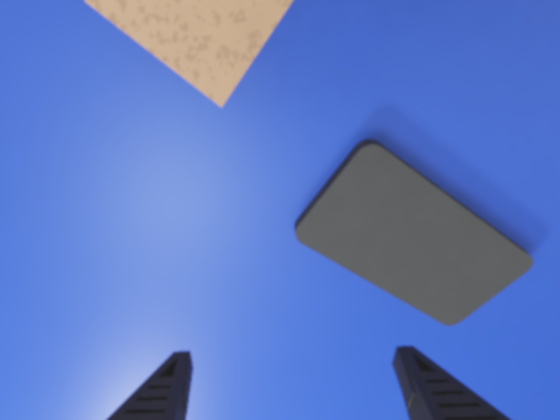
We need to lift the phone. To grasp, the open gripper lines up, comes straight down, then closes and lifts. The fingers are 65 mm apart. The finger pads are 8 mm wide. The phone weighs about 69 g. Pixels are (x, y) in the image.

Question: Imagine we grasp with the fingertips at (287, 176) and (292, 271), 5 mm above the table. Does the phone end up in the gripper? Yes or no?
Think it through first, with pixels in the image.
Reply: Way in: clear.
The fingers overlap it by 3 mm from their tips.
They only catch its edge, so the first finger pushes it aside.
Answer: No
